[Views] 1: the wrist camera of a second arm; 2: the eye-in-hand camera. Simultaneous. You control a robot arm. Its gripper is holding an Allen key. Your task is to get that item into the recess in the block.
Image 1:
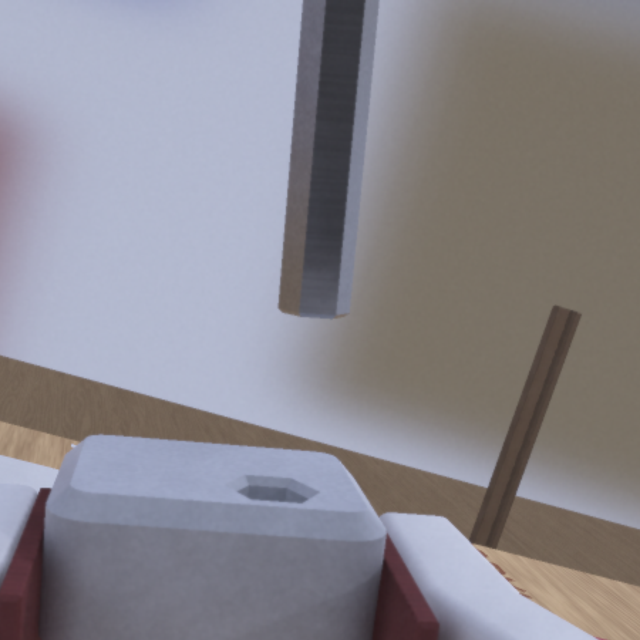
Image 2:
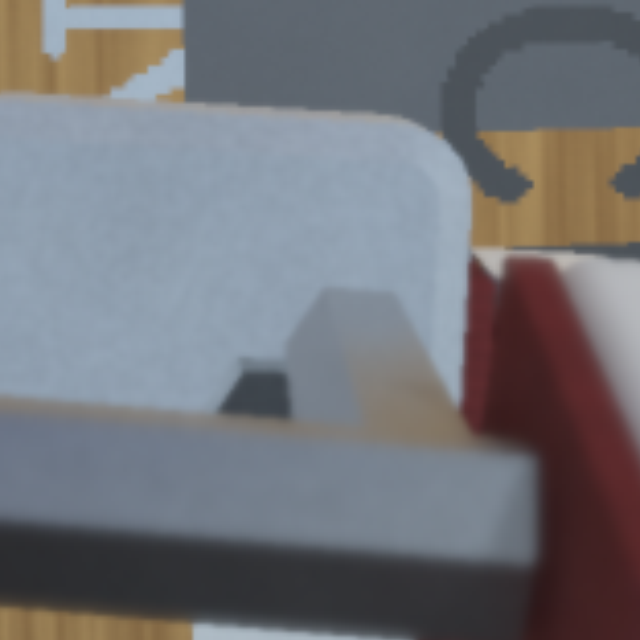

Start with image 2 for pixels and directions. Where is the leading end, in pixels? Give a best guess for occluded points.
[354, 349]
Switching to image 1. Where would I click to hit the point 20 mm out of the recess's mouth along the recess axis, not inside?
[292, 306]
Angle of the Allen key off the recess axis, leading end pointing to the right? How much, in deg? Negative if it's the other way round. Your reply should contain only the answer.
2
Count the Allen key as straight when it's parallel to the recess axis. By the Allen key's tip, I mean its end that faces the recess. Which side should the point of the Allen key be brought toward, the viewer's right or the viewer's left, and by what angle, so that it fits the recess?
The viewer's left, 2°
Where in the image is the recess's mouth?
[272, 488]
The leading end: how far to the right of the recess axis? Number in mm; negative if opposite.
2
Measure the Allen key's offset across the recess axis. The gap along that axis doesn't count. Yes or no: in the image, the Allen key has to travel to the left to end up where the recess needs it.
Yes
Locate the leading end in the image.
[313, 314]
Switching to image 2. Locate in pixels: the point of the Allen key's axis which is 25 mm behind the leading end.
[373, 407]
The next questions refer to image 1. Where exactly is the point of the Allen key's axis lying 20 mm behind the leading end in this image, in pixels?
[329, 133]
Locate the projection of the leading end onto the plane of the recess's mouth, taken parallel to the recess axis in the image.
[295, 471]
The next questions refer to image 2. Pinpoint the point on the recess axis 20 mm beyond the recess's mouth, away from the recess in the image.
[286, 485]
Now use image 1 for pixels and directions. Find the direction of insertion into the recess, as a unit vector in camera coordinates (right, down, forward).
[-0.10, 0.97, 0.21]
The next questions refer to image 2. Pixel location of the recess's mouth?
[274, 431]
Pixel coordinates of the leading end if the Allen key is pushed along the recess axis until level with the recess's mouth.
[336, 313]
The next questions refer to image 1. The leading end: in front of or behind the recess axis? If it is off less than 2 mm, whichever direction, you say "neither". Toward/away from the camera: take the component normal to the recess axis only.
Behind
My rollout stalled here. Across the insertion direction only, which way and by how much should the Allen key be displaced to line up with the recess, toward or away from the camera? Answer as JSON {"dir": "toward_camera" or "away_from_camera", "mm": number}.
{"dir": "toward_camera", "mm": 8}
